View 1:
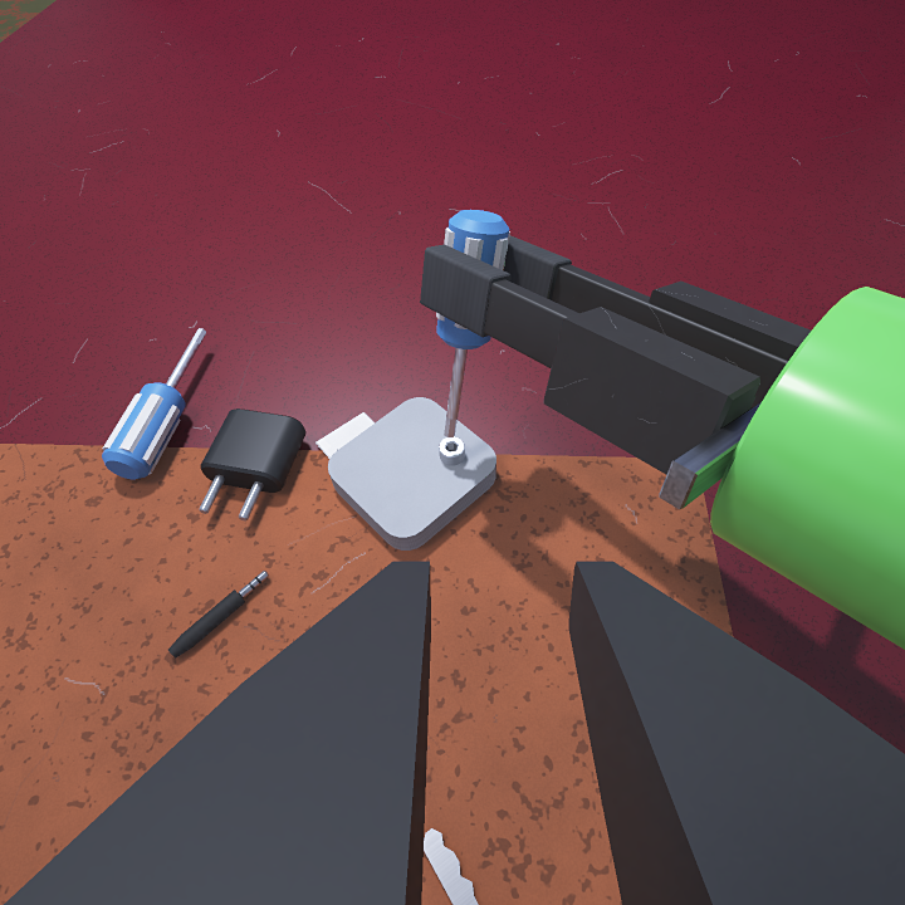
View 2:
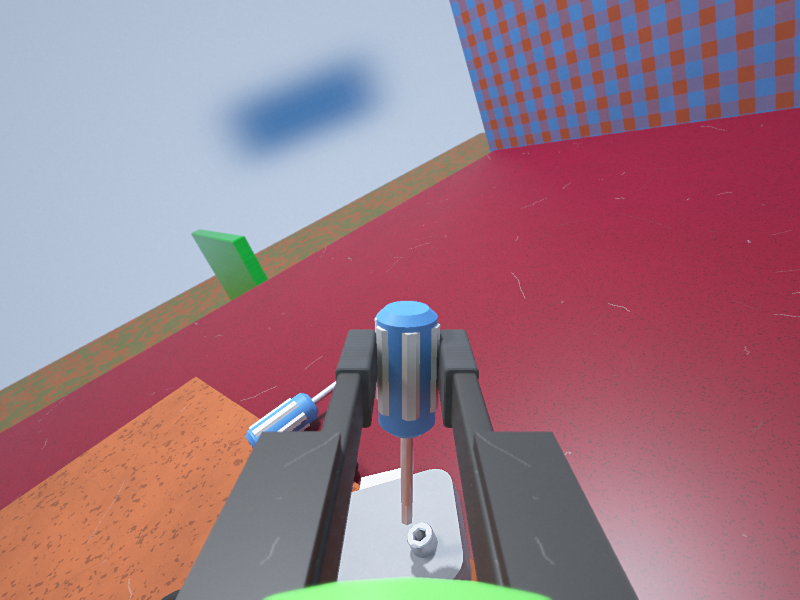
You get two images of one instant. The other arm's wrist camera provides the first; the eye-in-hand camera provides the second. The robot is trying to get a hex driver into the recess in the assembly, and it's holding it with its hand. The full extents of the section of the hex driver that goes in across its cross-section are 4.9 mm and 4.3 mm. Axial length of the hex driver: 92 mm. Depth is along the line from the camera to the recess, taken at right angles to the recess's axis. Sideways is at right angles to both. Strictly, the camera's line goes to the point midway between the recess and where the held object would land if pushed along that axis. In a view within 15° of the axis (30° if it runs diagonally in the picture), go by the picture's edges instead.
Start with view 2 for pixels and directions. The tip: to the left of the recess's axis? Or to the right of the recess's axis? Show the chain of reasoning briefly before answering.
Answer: Tip at [406, 521], recess at [419, 534]
Gap along the axis ≈ 10.7 mm
Pushed straight in, it lands at [415, 537]
Its miss has a component of 4.9 px to the left
Scale that way ≈ 2.45 px/mm
Offset = 4.9 / 2.45 = 2.0 mm
So: left
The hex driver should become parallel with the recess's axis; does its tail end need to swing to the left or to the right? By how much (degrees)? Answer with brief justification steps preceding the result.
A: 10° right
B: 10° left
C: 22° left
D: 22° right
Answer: Tip at [406, 521]
50 mm back along its center line: [406, 414]
If it were straight, that would be at [359, 433]
The difference has a component of 50.6 px to the right
At about 2.75 px/mm, that's 50.6 / 2.75 = 18.4 mm
Its tail end leans asin(18.4 / 50) = 22° that way, so its tip points to the left
So: C
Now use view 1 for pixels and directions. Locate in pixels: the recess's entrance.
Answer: [451, 446]
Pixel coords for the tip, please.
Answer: [449, 435]
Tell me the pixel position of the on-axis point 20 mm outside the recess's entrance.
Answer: [449, 418]
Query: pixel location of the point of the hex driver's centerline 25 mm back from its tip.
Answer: [456, 385]
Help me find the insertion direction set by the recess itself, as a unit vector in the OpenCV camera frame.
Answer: [0.04, 0.58, 0.82]
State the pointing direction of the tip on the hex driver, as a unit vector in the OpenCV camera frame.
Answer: [-0.12, 0.81, 0.57]
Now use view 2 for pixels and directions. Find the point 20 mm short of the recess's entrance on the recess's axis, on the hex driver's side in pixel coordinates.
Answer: [402, 503]
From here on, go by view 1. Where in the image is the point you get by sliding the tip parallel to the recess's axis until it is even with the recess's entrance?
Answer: [450, 449]
